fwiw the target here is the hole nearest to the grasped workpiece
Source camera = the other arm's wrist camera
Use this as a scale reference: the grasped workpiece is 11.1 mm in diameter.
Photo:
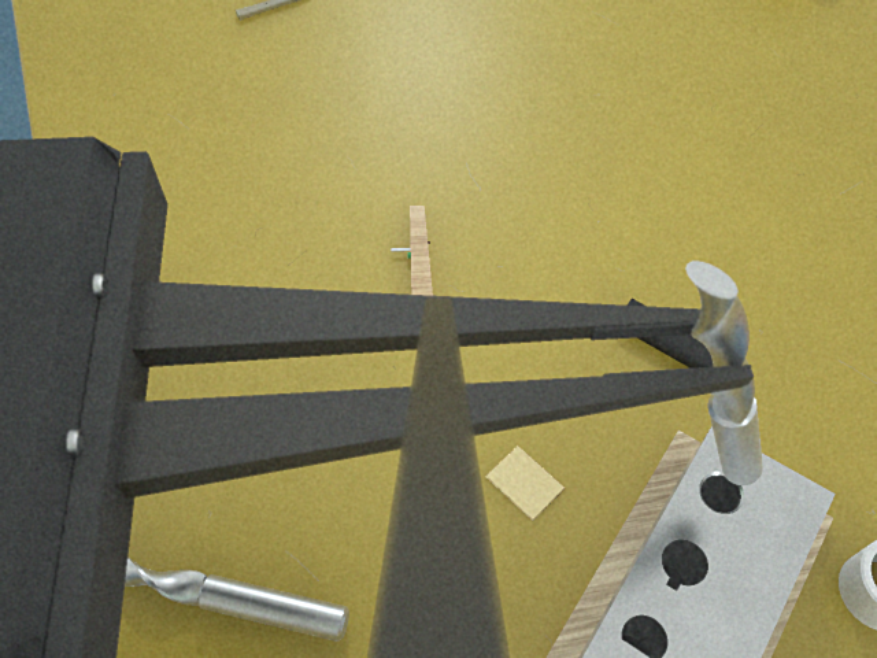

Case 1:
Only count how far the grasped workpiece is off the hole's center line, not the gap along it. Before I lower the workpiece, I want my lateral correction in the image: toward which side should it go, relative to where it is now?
The right.
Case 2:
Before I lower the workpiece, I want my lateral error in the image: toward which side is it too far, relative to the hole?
The left.
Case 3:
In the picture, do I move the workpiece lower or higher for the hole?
Move it higher in the picture.
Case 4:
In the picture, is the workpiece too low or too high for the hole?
It's too low in the picture.
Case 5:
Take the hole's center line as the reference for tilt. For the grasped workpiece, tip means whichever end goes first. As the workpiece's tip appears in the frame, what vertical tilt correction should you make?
Tip tilted down
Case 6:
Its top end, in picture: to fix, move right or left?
right
